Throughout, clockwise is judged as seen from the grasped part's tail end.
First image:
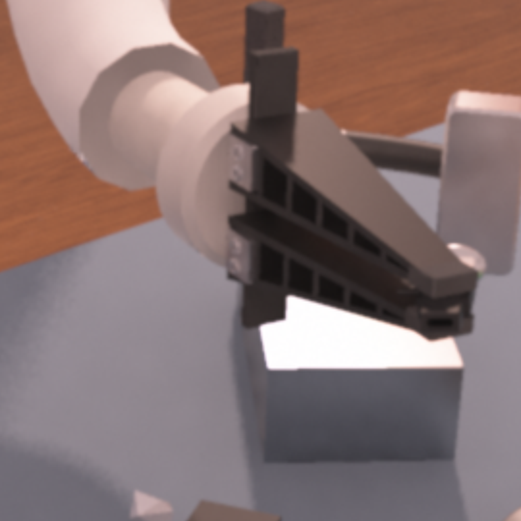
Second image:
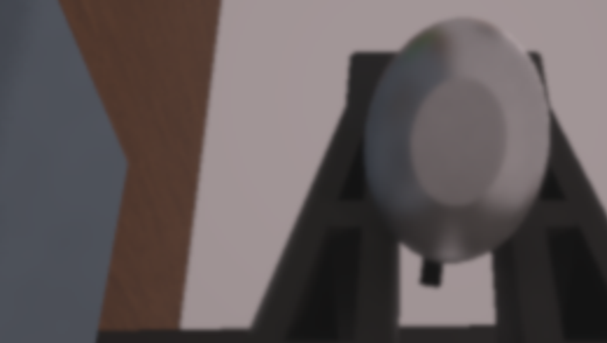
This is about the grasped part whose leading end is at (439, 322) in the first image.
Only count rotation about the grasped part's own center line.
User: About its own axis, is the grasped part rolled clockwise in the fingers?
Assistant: yes
